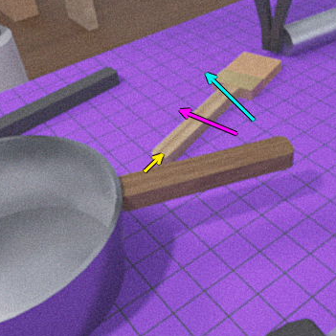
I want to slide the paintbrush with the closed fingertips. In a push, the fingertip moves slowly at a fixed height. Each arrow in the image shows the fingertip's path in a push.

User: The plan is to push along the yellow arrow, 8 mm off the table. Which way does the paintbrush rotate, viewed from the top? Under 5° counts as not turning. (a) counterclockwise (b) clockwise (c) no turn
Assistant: c
